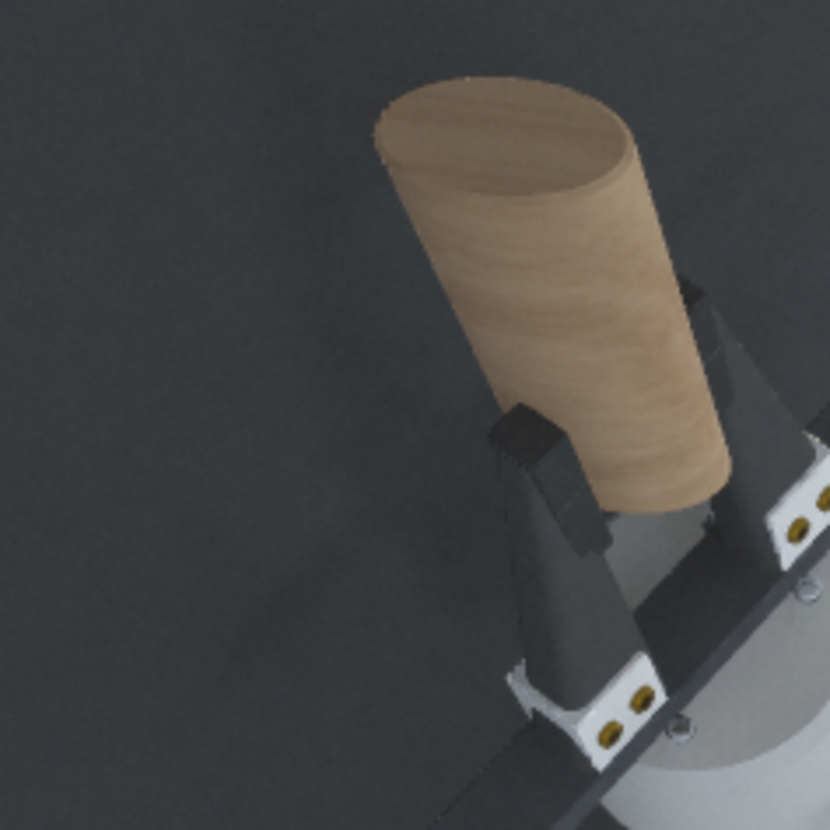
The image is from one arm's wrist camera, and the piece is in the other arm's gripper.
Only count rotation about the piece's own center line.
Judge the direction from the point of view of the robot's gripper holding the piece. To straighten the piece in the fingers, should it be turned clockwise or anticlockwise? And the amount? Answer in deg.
27° anticlockwise

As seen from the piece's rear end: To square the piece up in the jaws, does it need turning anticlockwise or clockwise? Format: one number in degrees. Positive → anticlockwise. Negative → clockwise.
+27

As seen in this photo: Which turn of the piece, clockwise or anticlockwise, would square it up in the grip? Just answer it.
clockwise

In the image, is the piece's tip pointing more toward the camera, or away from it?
toward

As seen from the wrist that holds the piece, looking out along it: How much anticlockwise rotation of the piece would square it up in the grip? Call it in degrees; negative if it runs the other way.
+27
